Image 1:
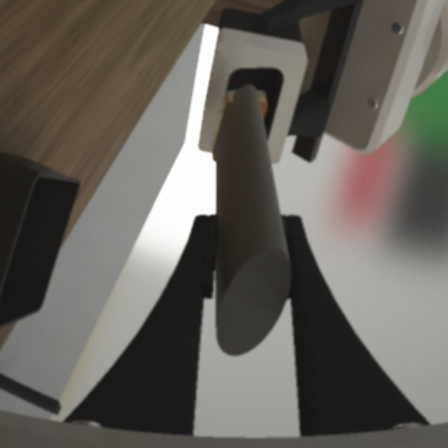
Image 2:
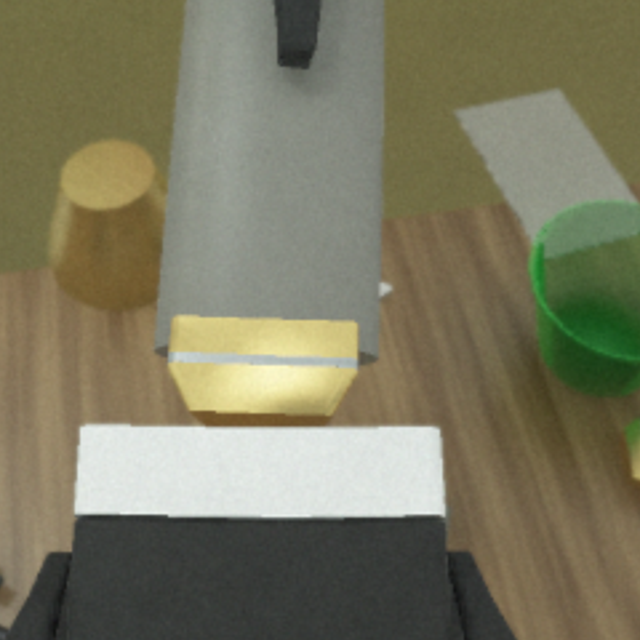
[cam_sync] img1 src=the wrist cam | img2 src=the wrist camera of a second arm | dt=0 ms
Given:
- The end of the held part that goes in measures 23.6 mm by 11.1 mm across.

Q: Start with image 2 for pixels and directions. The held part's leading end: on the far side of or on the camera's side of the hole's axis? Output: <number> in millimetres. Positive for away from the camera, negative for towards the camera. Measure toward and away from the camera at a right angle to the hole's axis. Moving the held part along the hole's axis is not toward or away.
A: 4

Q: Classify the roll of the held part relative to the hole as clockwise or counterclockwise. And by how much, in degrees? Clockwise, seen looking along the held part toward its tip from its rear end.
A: clockwise, 3 degrees

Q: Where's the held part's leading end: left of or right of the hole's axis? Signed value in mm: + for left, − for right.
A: 0

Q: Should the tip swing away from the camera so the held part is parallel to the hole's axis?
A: no

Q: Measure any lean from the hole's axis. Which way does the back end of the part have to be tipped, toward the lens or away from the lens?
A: Away from the lens
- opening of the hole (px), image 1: (249, 106)
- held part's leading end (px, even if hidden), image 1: (236, 115)
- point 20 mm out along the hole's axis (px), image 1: (249, 143)
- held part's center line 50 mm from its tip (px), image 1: (245, 228)
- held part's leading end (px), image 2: (261, 422)
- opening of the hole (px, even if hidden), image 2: (260, 462)
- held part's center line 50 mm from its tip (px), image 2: (280, 88)
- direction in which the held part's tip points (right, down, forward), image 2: [-0.05, 0.89, -0.46]
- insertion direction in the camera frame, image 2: [0.00, 0.86, -0.50]
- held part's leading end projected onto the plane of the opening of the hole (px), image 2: (261, 471)
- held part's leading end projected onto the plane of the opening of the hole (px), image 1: (236, 104)
